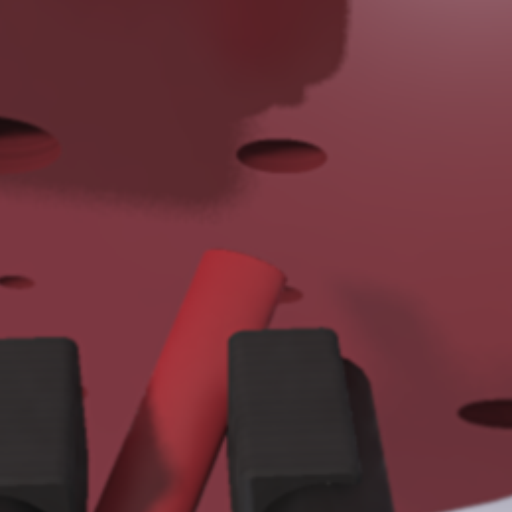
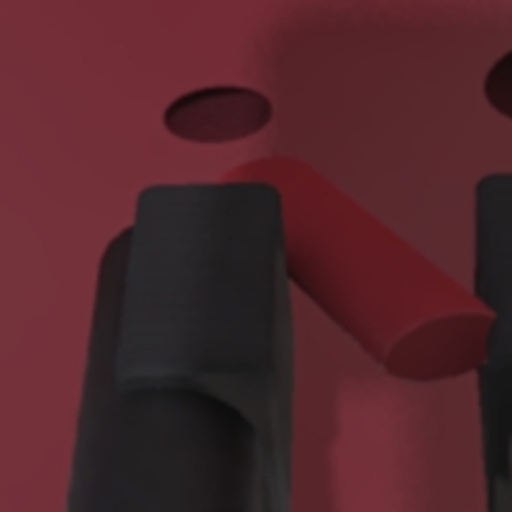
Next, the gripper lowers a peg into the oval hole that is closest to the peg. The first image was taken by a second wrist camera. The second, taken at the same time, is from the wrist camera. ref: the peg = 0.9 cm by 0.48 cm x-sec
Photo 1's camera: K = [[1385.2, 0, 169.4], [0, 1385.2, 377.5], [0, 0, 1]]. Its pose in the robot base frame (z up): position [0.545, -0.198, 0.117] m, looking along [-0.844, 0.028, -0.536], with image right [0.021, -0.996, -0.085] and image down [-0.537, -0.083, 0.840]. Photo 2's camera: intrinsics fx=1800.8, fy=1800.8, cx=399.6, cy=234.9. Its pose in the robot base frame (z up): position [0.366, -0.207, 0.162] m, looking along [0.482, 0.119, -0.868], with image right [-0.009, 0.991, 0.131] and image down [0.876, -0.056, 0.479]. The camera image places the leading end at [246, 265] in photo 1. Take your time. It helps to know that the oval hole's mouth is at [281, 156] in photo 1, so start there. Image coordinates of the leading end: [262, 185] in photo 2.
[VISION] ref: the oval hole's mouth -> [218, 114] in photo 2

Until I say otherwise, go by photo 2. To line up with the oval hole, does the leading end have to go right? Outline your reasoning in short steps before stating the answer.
Leading end at [262, 185], oval hole at [218, 114]
Gap along the axis ≈ 14.6 mm
Pushed straight in, it lands at [251, 109]
Its miss has a component of 34.0 px right
Scale that way ≈ 11.42 px/mm
Offset = 34.0 / 11.42 = 3.0 mm
So: No
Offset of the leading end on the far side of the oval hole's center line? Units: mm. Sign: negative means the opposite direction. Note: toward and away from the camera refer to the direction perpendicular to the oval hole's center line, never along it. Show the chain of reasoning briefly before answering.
Photo 2: leading end at [262, 185], oval hole at [218, 114]
Photo 1: leading end at [246, 265], oval hole at [281, 156]
Let g be the gap along the axis, d the offset away from photo 2's camera, and s the offset to the right in photo 2
s ≈ 3.0 mm
In photo 2 it looks 6.0 mm out along the axis: 0.42 g + 0.91 d - 0.02 s = 6.0
In photo 1 it looks 11.0 mm out along the axis: 0.75 g - 0.67 d + 0.02 s = 11.0
Solving: g = 14.5 mm, d = -0.1 mm
So: -0.1
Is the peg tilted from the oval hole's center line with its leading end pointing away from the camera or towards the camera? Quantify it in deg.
Away, 7°
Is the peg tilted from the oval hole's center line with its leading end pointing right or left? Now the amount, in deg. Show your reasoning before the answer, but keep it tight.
Leading end at [262, 185]
30 mm back along its center line: [412, 317]
If it were straight, that would be at [291, 390]
The difference has a component of 128.7 px right
At about 15.02 px/mm, that's 128.7 / 15.02 = 8.6 mm
Its tail end leans asin(8.6 / 30) = 17° that way, so its leading end points left
So: Left, 17°
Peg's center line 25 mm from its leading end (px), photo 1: [156, 483]
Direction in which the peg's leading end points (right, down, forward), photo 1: [0.36, -0.85, 0.38]
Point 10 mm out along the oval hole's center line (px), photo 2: [223, 165]
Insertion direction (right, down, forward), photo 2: [-0.13, -0.48, 0.87]
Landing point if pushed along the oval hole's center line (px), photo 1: [253, 156]
